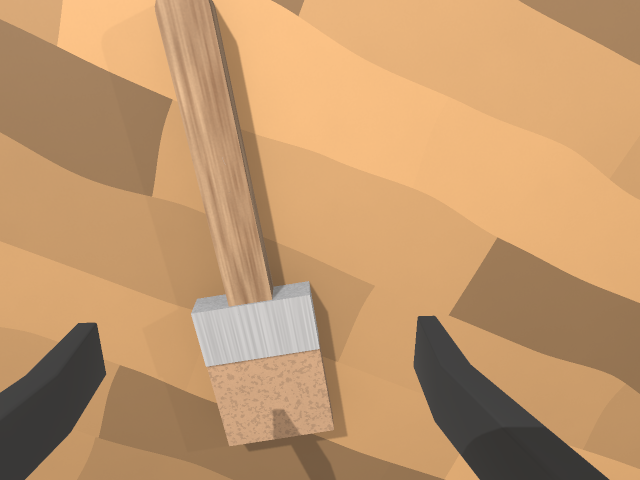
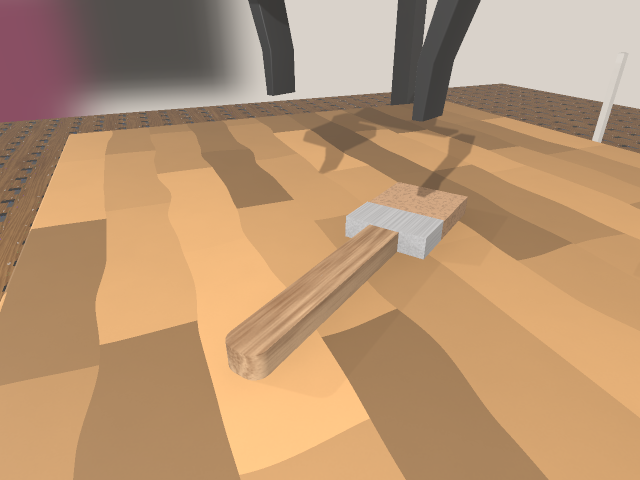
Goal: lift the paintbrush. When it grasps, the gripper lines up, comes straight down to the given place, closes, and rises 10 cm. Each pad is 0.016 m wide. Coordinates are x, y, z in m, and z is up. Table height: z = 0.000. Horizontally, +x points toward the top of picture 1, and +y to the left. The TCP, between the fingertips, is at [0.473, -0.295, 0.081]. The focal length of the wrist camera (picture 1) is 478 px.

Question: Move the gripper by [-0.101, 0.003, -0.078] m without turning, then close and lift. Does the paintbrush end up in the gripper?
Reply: No
